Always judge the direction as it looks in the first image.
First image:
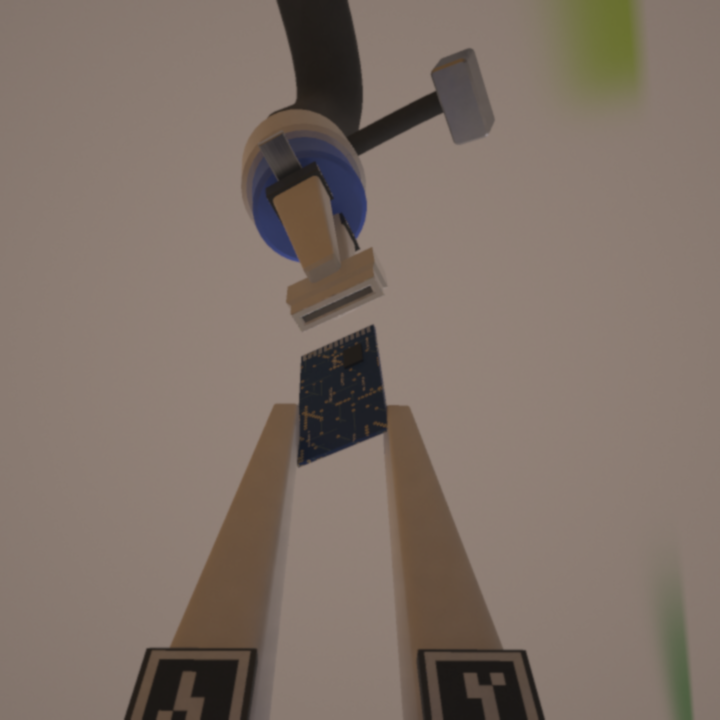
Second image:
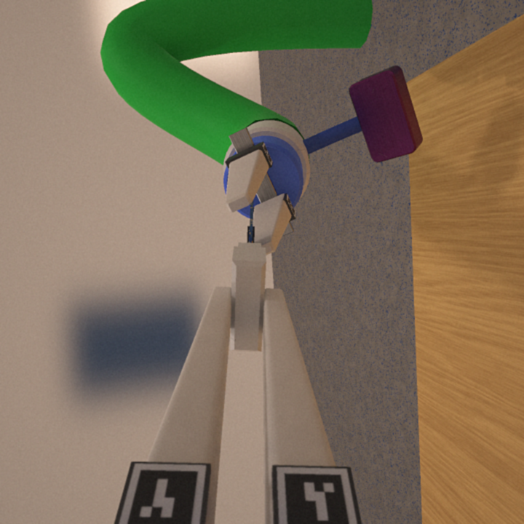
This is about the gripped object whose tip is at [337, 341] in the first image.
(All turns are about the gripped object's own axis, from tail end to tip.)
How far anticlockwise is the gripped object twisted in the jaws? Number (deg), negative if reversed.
28
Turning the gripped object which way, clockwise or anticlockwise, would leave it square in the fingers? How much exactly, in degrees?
clockwise, 28 degrees
